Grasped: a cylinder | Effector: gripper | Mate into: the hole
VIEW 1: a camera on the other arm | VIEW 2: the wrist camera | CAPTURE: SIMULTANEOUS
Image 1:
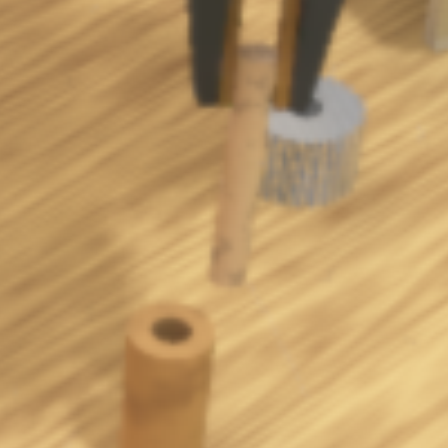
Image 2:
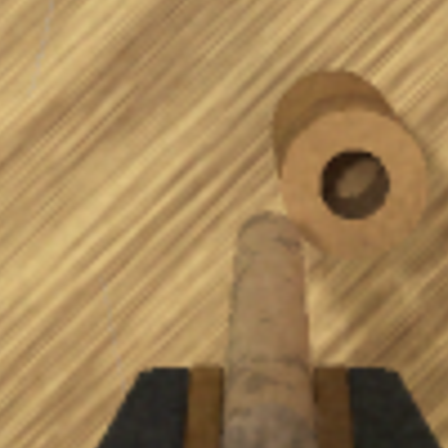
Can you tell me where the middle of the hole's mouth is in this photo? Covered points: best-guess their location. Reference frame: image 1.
(171, 330)
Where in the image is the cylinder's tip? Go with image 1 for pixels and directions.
(227, 276)
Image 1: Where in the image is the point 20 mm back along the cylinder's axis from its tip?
(244, 148)
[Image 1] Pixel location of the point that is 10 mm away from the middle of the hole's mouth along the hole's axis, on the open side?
(176, 272)
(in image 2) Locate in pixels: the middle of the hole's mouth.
(354, 184)
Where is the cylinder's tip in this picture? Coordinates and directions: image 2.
(268, 245)
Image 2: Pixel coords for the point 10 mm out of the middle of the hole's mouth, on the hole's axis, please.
(366, 214)
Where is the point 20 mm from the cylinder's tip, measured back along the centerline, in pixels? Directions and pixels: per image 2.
(268, 347)
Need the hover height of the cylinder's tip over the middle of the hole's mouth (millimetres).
7
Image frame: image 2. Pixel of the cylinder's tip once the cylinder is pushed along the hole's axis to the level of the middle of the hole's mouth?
(266, 222)
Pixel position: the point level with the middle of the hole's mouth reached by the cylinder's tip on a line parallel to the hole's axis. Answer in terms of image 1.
(222, 316)
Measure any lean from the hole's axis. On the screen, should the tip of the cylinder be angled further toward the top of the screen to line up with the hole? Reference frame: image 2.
No
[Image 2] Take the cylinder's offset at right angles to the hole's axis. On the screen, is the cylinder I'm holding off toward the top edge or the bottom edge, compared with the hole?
bottom
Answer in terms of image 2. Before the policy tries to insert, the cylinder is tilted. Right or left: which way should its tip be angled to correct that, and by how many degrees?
Left, 2 degrees
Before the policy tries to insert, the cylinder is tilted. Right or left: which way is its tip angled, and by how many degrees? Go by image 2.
Right, 2 degrees
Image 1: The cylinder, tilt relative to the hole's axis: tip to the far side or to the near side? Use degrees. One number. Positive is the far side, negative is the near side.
-3
